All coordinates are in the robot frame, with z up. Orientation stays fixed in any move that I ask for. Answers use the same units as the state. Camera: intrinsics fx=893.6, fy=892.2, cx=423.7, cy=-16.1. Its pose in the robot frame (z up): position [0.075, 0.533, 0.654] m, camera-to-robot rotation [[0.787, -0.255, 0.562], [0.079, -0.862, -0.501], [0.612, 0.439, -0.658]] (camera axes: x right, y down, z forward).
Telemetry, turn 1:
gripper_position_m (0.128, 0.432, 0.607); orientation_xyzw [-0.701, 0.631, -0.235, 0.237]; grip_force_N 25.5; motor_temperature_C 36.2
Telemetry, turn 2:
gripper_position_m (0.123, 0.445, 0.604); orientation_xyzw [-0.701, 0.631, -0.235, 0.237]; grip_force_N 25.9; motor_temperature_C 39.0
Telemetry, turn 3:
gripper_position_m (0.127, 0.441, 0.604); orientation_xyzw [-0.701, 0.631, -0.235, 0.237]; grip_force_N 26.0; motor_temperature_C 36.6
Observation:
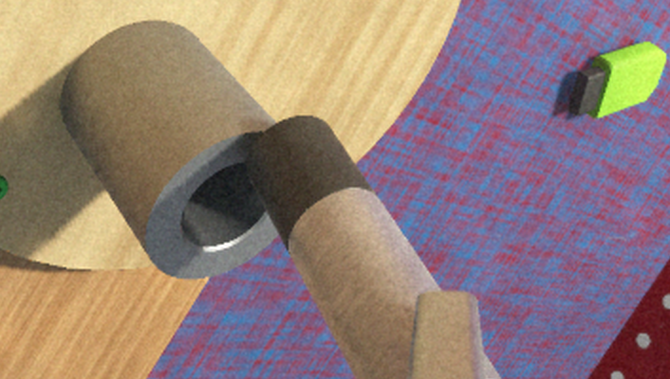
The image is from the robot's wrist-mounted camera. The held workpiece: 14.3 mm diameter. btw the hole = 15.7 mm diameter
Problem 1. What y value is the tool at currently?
0.441
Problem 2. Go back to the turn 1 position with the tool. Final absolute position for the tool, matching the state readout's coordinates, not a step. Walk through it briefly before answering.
Now at (0.127, 0.441, 0.604)
Move by (0.001, -0.009, 0.003)
x: 0.127 + 0.001 = 0.128
y: 0.441 - 0.009 = 0.432
z: 0.604 + 0.003 = 0.607
So: (0.128, 0.432, 0.607)
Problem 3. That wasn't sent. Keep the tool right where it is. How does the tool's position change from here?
(0.000, 0.000, 0.000)
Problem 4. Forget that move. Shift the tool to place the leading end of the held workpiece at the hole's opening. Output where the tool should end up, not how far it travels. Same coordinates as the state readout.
(0.118, 0.432, 0.602)
